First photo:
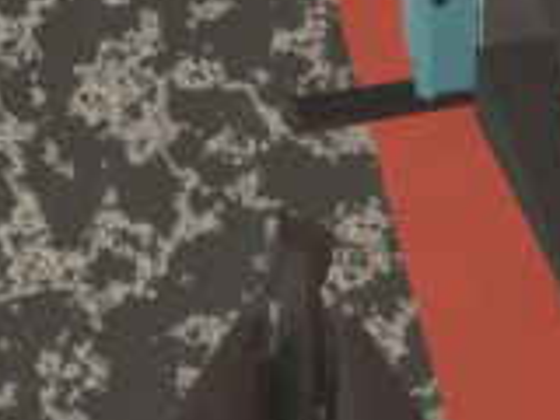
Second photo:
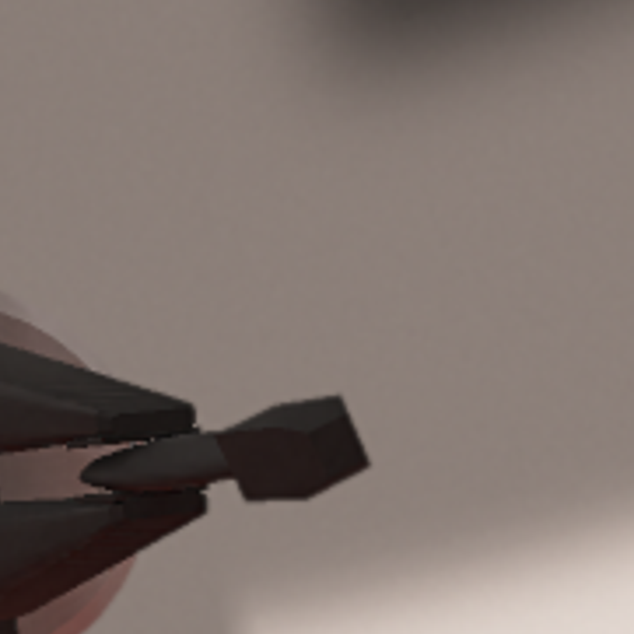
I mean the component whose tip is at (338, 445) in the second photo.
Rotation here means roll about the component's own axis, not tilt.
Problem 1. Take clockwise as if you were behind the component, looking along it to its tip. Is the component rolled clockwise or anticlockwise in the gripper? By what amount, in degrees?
Clockwise, 18°
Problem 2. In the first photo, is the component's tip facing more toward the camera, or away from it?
Away
